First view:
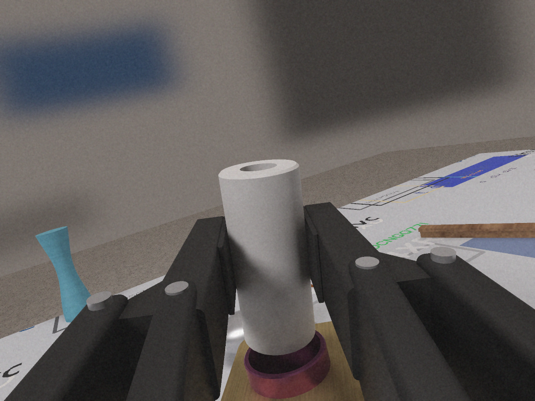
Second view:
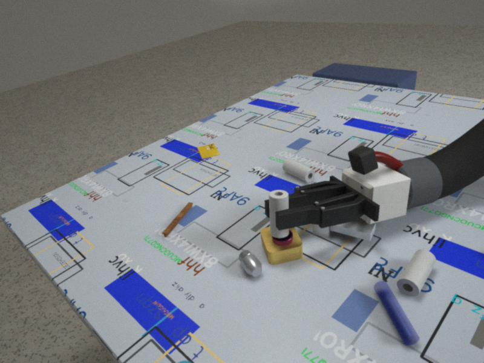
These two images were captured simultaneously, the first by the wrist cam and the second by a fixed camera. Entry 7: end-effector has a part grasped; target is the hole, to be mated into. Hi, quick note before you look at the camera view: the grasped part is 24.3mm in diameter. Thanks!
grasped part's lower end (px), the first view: [279, 330]
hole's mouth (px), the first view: [284, 349]
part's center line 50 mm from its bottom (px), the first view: [261, 189]
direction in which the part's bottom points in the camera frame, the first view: [0.12, 0.96, 0.27]
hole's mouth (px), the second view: [282, 234]
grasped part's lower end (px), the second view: [279, 232]
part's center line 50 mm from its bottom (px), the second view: [278, 198]
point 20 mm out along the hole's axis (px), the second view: [281, 222]
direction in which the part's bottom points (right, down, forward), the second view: [0.06, 0.91, 0.40]
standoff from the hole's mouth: 4.6 mm
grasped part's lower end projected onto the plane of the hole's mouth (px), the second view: [279, 235]
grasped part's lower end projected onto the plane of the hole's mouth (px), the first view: [282, 342]

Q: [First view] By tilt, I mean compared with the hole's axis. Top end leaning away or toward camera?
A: toward

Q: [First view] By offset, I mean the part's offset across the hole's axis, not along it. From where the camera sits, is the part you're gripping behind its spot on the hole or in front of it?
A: Behind

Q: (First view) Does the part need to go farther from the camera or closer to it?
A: Closer to the camera, by 3.8 mm.

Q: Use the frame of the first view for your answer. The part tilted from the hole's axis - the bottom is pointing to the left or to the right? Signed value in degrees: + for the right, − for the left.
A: -6

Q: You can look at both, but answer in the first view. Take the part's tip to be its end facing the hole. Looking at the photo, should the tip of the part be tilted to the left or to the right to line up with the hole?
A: To the right.

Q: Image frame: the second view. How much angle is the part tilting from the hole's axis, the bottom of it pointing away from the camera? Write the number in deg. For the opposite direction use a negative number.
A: -9

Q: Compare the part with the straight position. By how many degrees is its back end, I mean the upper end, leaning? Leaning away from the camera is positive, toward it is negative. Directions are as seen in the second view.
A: +9°
